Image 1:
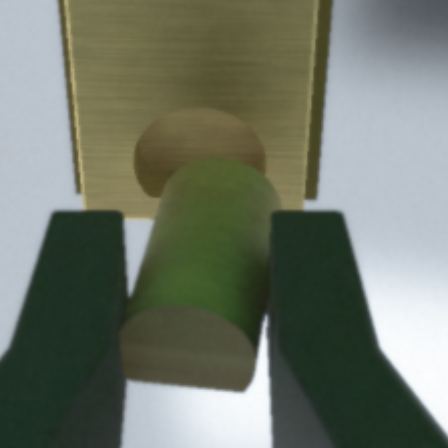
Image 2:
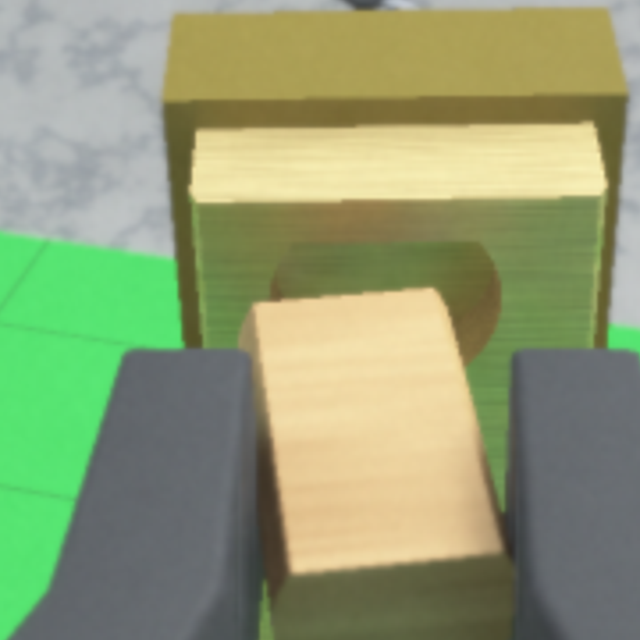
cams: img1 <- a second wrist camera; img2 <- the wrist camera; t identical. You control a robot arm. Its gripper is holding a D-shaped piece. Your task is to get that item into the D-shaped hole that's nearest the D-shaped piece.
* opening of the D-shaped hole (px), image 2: [385, 302]
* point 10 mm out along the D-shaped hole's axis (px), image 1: [196, 203]
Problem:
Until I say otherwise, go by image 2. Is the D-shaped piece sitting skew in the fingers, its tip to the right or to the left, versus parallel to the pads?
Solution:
left
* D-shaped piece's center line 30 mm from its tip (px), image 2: [393, 591]
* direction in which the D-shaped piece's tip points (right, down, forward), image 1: [0.16, -0.62, 0.77]
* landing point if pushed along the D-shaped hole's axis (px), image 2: [344, 286]
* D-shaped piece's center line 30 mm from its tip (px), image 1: [188, 346]
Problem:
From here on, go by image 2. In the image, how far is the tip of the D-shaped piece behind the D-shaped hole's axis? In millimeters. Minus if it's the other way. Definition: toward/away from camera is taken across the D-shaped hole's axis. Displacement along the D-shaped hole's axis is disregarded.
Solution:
-1.9
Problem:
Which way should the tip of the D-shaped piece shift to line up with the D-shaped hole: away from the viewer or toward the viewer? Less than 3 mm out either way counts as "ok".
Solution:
ok
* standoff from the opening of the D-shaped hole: 8.7 mm
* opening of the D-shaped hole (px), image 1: [199, 164]
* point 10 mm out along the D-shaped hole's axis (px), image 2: [388, 371]
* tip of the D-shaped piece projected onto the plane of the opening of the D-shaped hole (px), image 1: [223, 175]
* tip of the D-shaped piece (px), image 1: [221, 208]
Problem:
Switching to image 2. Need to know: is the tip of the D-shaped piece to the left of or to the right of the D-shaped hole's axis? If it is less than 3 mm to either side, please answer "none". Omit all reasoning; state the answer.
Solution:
left
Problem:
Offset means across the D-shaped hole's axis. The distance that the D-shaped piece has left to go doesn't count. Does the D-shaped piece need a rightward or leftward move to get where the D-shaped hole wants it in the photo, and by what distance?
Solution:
Rightward, 3.7 mm
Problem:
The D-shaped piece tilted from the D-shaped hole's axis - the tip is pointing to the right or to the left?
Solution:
left
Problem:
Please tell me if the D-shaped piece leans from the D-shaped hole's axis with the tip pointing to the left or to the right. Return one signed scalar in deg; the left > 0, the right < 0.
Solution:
6.4
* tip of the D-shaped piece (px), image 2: [345, 345]
